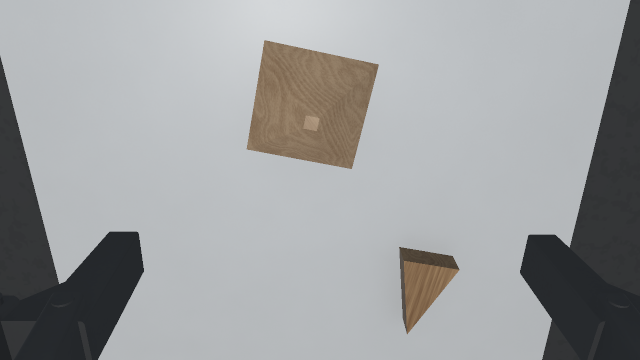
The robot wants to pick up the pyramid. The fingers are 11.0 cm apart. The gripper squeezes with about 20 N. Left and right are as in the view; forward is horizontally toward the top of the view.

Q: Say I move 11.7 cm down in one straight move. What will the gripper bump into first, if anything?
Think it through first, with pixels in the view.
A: Path of the gripper's tip: (335, 253) to (321, 127)
Height above the table: 11.0 cm to -0.7 cm
After 11.0 cm, a finger hits the table at (451, 121).
Answer: The table

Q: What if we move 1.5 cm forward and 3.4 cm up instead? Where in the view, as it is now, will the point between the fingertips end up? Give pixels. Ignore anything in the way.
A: (345, 279)

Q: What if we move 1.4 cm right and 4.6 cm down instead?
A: (365, 186)

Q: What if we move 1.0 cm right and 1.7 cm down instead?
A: (362, 224)
